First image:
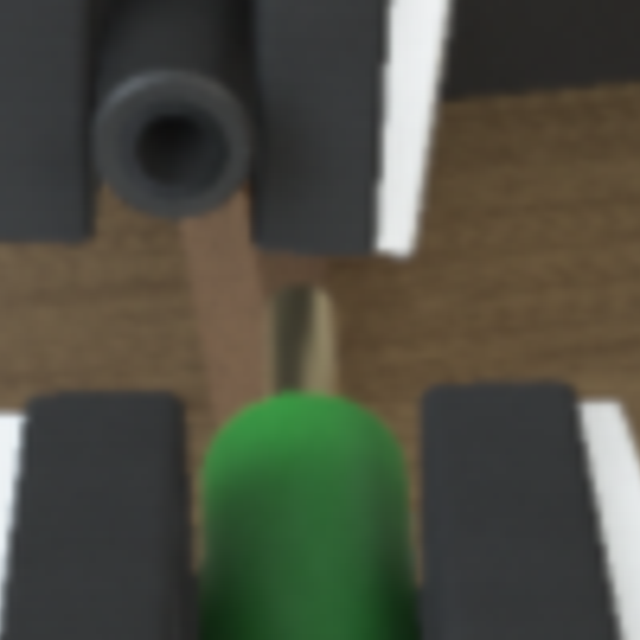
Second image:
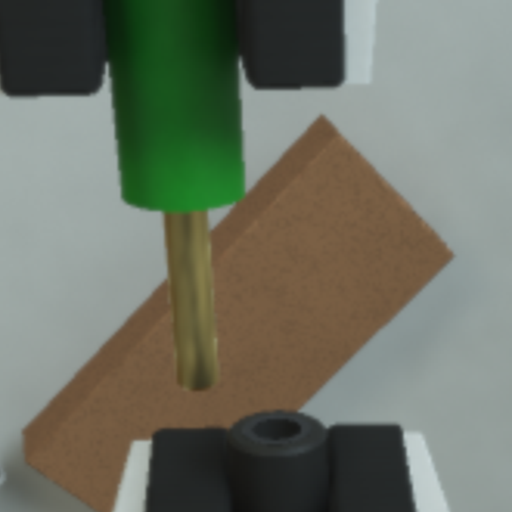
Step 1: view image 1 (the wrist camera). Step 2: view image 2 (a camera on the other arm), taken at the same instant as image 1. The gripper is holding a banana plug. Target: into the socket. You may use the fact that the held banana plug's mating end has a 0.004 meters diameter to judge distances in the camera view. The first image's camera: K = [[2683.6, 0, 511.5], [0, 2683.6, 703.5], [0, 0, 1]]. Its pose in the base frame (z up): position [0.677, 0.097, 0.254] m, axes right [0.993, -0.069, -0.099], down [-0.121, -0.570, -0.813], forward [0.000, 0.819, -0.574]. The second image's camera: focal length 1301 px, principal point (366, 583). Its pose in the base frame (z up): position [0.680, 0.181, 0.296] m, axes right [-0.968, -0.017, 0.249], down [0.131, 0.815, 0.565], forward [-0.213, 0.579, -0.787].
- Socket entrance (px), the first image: (173, 150)
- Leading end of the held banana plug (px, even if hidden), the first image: (299, 309)
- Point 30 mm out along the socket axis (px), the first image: (160, 443)
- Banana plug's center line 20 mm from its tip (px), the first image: (306, 502)
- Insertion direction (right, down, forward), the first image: [-0.08, -0.62, 0.78]
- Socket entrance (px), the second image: (276, 429)
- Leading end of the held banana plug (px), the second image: (198, 385)
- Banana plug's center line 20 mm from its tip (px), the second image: (182, 171)
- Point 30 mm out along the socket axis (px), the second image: (262, 73)
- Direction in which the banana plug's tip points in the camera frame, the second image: [0.00, 0.85, 0.53]
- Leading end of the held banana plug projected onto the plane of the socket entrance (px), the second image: (198, 388)
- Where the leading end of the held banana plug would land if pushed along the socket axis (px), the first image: (299, 306)

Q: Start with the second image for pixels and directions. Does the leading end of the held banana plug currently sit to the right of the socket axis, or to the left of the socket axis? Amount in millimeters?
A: 6.9 mm left

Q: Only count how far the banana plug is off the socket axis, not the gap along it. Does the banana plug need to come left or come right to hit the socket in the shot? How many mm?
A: Right, 6.9 mm

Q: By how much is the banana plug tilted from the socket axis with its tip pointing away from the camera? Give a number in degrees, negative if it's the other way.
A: 0

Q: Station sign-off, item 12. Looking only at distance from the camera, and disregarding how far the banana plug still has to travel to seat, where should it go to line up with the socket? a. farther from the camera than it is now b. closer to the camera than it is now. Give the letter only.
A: b

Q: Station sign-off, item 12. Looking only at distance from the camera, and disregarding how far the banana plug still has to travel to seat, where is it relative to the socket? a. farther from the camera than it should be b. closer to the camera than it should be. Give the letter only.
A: a
